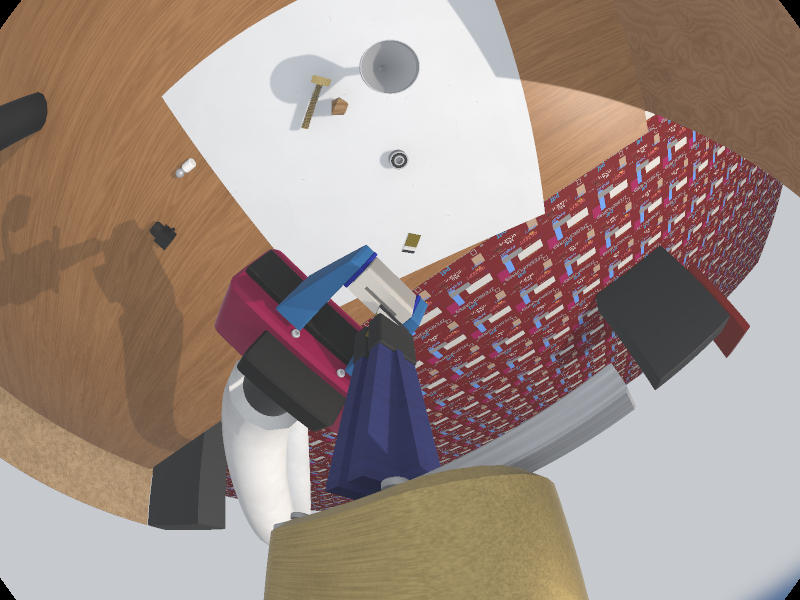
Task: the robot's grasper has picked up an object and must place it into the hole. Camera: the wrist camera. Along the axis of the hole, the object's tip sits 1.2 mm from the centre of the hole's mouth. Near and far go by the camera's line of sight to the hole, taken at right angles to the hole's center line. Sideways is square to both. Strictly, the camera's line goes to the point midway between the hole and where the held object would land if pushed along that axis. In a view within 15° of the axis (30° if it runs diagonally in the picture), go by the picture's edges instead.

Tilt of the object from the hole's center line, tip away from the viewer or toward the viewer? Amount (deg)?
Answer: away, 4 degrees

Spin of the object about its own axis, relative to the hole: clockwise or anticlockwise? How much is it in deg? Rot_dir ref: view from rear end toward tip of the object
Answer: 0 degrees

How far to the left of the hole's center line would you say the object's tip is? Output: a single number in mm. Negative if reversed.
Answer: -8.3

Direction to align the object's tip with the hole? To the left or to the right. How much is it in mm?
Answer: left, 8.3 mm

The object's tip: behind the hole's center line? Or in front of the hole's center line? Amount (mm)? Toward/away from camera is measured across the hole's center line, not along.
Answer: behind, 4.3 mm

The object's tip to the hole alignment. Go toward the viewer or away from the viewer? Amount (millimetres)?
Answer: toward, 4.3 mm
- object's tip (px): [394, 318]
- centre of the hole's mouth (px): [380, 302]
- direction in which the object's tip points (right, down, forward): [0.10, -0.35, 0.93]
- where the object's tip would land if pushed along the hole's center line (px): [394, 317]
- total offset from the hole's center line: 9.4 mm
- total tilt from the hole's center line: 4 degrees
